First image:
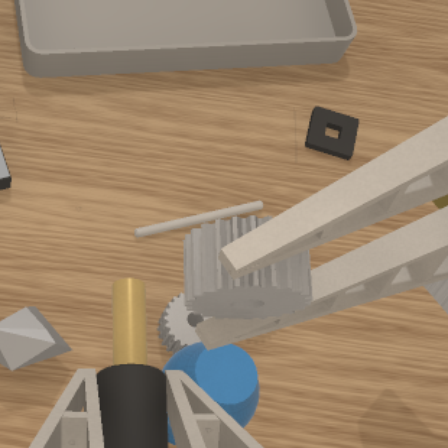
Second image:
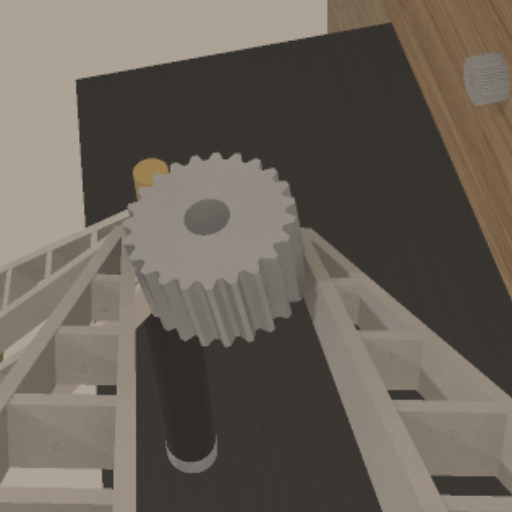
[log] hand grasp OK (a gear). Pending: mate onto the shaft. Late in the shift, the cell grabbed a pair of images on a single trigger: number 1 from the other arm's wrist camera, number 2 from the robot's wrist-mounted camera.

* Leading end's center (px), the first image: [247, 304]
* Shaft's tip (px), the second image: [150, 171]
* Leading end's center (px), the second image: [224, 275]
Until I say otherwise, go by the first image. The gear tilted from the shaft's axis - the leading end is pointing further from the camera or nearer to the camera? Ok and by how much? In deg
8° further
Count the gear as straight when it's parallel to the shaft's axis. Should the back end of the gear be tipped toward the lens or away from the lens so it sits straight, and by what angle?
Away from the lens, 8°
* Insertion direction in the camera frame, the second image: [0.13, 0.71, 0.69]
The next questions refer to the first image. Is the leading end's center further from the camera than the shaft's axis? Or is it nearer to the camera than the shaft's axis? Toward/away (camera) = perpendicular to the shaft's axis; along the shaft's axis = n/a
Further
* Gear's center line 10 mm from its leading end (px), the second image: [214, 241]
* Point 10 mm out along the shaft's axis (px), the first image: [128, 245]
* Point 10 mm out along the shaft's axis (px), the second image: [145, 136]
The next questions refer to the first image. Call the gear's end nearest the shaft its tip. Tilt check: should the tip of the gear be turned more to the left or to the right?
right
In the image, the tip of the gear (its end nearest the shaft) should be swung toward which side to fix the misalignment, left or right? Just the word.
right
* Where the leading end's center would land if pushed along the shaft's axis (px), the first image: [248, 312]
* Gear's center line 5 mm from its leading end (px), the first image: [246, 284]
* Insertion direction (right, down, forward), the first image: [-0.02, 0.91, -0.41]
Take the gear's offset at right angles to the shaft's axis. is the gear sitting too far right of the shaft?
yes
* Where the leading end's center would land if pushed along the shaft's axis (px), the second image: [225, 282]
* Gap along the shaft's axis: 2.2 mm
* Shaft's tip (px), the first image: [128, 285]
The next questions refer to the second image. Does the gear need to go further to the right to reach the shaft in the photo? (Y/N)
N
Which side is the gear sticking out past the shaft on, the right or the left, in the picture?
right
